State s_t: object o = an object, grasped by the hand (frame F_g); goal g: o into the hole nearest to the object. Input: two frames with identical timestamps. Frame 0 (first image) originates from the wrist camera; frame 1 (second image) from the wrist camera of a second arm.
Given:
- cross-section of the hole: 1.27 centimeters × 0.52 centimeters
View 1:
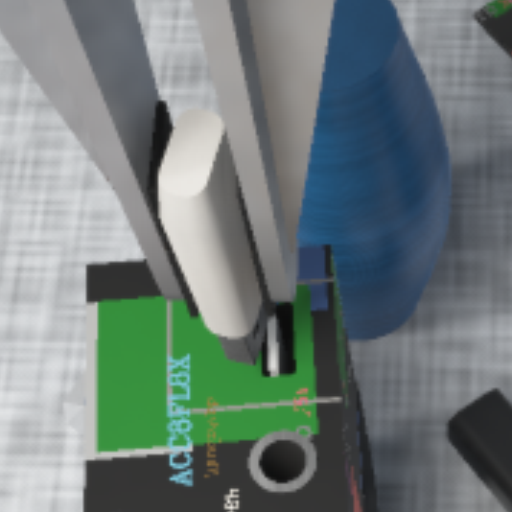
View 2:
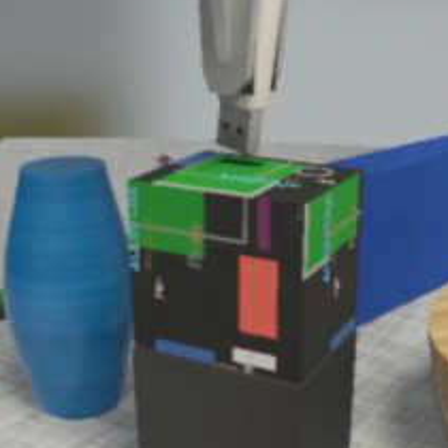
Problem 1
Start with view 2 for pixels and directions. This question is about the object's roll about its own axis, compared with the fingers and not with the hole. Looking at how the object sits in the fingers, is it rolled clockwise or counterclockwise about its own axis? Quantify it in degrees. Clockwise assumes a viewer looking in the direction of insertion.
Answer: 13.6° clockwise

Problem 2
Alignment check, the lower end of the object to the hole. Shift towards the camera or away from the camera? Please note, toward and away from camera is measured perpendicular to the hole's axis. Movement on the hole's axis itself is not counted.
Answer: away

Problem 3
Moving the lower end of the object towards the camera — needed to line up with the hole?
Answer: no

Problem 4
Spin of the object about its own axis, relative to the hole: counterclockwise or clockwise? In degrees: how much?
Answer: 18.8° clockwise

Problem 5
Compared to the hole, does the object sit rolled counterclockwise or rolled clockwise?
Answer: clockwise

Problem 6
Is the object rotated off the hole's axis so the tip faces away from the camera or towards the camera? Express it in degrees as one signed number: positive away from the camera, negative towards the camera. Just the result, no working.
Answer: 2.4
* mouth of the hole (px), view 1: [277, 339]
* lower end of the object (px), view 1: [251, 327]
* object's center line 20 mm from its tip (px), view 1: [230, 264]
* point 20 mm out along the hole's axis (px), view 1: [256, 264]
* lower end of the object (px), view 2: [236, 148]
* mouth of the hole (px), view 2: [241, 162]
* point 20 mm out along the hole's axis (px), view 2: [242, 88]
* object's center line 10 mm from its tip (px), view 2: [241, 111]
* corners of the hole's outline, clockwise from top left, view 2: [215, 162], [224, 158], [267, 163], [258, 167]
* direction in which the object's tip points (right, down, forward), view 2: [-0.14, 0.91, 0.39]
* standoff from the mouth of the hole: 4 mm
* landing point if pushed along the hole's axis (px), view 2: [236, 165]
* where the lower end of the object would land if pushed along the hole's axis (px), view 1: [256, 342]
